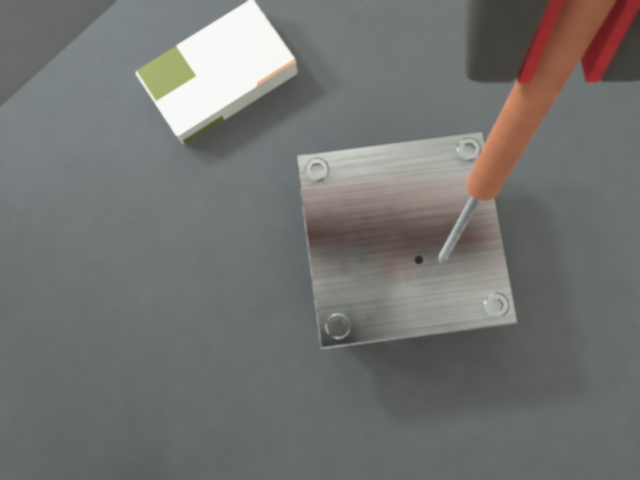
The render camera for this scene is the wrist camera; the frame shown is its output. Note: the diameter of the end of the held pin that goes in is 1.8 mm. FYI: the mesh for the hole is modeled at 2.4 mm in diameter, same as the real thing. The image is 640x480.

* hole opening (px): (418, 259)
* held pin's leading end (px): (440, 262)
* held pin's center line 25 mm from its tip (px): (470, 207)
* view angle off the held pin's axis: 28°
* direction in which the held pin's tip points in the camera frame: [-0.06, 0.44, 0.90]
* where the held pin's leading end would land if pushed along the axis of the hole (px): (419, 278)
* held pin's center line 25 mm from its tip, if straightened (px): (462, 244)

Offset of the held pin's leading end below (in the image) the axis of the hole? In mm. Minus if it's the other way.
5

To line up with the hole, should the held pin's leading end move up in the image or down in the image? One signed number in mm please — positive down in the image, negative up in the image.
-5

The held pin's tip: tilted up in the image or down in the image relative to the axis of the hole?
down

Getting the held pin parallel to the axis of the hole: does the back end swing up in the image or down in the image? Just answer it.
down

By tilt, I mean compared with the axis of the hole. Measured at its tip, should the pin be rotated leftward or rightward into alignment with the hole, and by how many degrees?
Rightward, 4°
